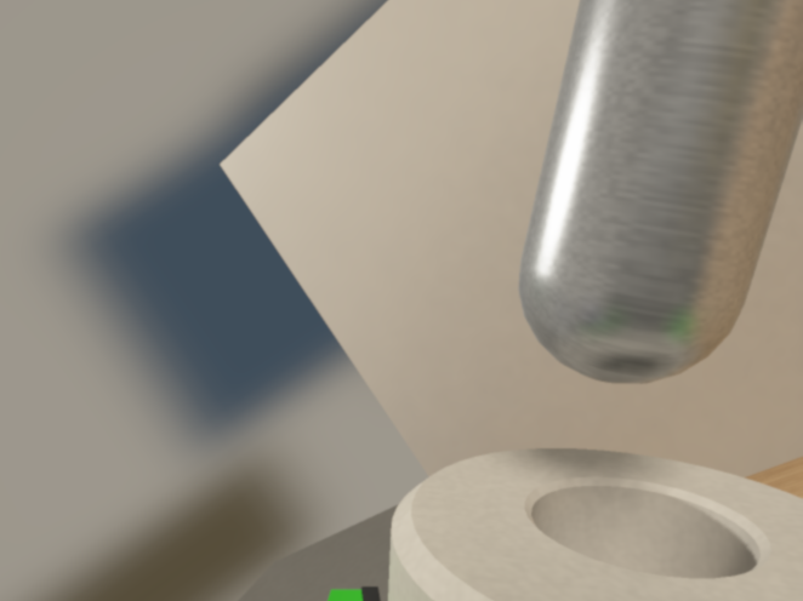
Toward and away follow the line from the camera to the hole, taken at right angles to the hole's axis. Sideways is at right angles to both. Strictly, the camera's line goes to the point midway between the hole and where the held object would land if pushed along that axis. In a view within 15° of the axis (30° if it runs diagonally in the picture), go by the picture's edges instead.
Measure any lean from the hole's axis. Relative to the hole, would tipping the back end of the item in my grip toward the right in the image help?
No
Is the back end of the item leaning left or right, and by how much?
Right, 8°
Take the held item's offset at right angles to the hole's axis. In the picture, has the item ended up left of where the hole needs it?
Yes
